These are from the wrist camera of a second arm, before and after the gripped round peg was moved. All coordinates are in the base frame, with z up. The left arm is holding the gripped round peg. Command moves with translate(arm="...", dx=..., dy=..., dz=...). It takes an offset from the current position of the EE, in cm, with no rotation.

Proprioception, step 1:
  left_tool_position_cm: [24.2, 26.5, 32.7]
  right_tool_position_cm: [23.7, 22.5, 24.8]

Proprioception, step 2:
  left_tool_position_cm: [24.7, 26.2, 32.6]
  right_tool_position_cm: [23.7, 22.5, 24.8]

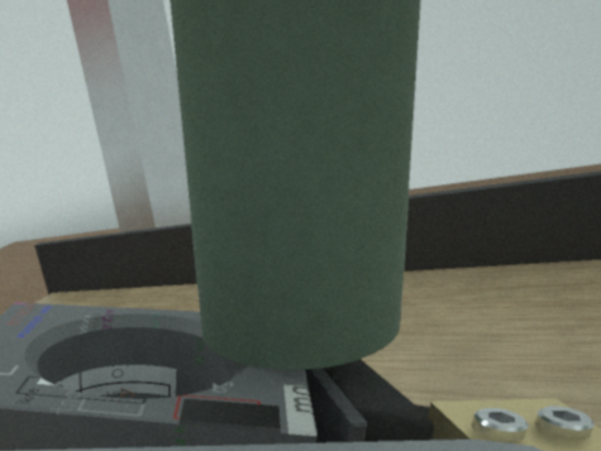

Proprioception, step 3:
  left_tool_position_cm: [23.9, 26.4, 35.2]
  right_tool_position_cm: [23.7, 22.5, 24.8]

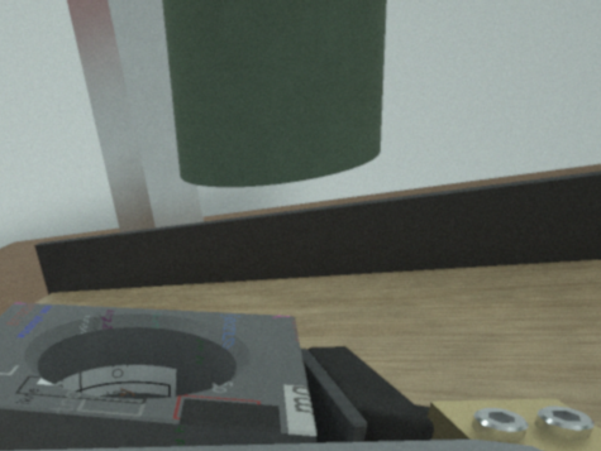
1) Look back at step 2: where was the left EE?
[24.7, 26.2, 32.6]
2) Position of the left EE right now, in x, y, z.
[23.9, 26.4, 35.2]
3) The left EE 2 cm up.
translate(arm="left", dx=0.0, dy=0.0, dz=2.0)
